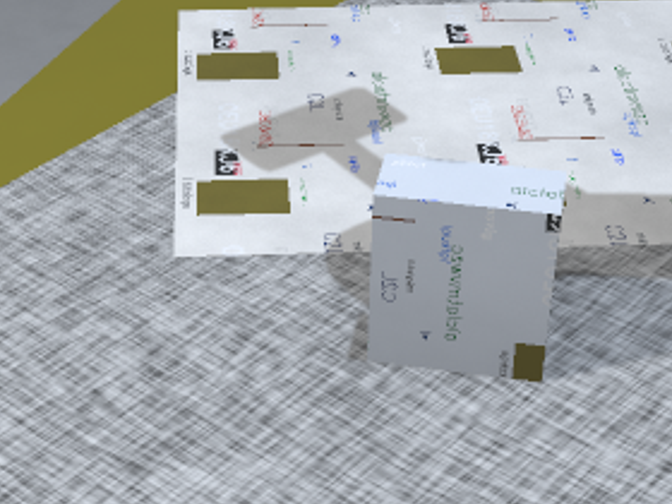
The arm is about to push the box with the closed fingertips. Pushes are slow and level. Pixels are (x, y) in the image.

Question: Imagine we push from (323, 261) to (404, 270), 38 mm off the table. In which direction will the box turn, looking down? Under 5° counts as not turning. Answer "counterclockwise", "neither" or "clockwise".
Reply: counterclockwise
